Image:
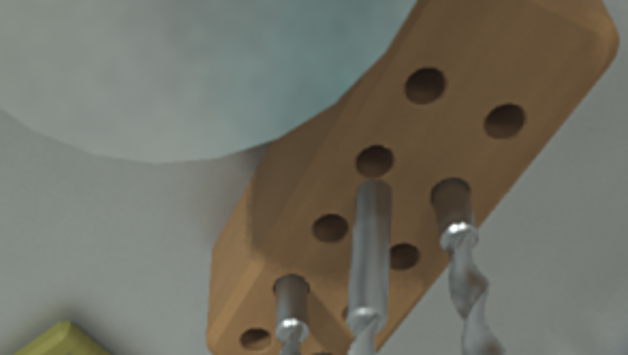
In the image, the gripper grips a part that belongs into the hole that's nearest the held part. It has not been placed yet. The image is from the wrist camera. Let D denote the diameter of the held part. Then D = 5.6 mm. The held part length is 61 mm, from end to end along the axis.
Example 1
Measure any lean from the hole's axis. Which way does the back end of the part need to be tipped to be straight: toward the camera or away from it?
The back end needs to be tipped toward the camera.

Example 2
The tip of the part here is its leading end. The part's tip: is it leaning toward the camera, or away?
toward

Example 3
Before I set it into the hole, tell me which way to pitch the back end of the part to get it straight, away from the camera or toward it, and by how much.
Toward the camera by 6°

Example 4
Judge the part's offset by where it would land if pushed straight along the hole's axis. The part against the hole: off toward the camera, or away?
away

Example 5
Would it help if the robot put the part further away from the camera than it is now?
No

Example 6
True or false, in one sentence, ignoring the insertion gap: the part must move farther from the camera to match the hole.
False, it must not move farther from the camera.

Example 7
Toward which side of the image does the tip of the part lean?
Right

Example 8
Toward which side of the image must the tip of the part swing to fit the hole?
Left

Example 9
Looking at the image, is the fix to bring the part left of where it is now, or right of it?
The fix is to bring it right.

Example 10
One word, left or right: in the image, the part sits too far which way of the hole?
left

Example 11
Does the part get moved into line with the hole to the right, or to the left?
right
